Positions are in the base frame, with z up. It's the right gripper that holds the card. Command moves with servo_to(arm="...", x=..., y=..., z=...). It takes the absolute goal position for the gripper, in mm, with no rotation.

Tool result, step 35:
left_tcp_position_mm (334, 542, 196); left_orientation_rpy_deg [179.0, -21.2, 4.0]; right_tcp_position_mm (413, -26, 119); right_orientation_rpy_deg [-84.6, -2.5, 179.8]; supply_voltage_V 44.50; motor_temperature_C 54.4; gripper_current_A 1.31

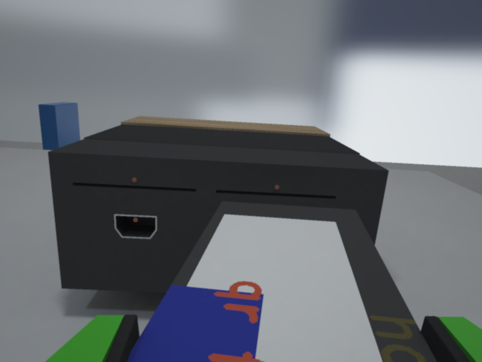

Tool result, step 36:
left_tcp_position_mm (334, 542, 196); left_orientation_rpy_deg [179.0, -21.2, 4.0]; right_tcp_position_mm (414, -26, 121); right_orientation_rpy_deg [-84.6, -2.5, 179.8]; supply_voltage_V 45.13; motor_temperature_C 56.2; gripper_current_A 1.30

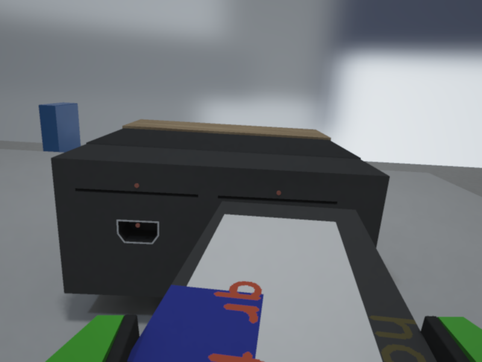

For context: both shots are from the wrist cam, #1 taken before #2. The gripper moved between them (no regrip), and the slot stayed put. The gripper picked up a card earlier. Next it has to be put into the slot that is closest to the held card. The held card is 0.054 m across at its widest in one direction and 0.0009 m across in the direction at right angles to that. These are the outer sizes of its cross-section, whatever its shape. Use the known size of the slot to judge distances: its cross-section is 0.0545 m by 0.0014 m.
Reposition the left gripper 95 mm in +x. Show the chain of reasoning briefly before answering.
Now at (334, 542, 196)
Move by (95, 0, 0)
x: 334 + 95 = 429
y: 542 + 0 = 542
z: 196 + 0 = 196
Answer: servo_to(arm="left", x=429, y=542, z=196)
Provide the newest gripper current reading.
1.30 A
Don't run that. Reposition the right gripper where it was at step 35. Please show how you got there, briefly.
Now at (414, -26, 121)
Move by (-1, 0, -2)
x: 414 - 1 = 413
y: -26 + 0 = -26
z: 121 - 2 = 119
Answer: servo_to(arm="right", x=413, y=-26, z=119)
